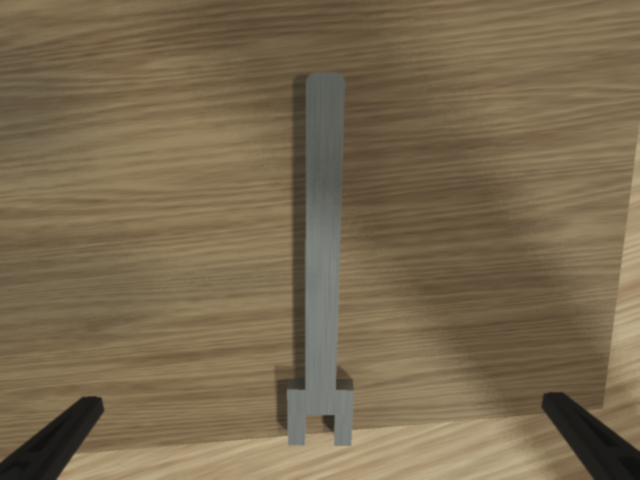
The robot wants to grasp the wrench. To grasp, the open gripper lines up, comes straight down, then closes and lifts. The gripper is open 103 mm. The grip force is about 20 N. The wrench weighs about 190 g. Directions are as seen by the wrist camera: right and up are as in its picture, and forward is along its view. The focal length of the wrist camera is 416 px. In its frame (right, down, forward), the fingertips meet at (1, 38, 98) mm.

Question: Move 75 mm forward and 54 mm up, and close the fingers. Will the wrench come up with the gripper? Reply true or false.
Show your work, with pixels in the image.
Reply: Open fingertips: (197, 203) and (445, 201)
Their height above the table: 6 mm
Way in: clear.
The fingers overlap it by 3 mm from their tips.
Width at the pads: 13 mm
Once gripped, the pads press on it head-on.
Weight: about 190 g
Center of mass: (321, 299), 45 mm horizontally from the middle of where it's gripped
The pads can hold that.
Answer: true

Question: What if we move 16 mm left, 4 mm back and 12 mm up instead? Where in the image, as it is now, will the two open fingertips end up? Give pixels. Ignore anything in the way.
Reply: (22, 357) and (477, 353)

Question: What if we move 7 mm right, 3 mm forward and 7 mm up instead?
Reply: (138, 370) and (564, 366)
